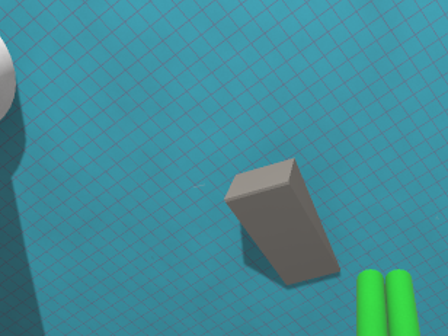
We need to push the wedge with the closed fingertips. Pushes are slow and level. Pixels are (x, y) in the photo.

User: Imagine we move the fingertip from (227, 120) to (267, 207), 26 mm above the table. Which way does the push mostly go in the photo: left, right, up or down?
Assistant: down

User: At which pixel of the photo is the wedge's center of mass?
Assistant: (281, 217)

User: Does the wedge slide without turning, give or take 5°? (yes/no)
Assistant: yes
